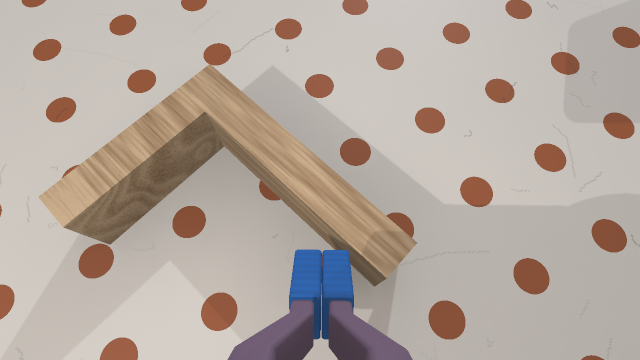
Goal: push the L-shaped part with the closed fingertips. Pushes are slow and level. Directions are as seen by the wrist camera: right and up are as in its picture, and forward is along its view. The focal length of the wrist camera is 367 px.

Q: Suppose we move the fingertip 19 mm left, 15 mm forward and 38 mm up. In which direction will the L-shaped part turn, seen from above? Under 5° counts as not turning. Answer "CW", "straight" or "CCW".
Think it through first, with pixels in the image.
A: The push goes from (321, 269) to (268, 152).
In the image, it goes mostly up.
The center of mass is at (236, 171). Projected to the push's height, it's at (231, 162).
The push's line passes right of the center of mass.
Pushing up, right of the center of mass, turns it counterclockwise.
Answer: CCW
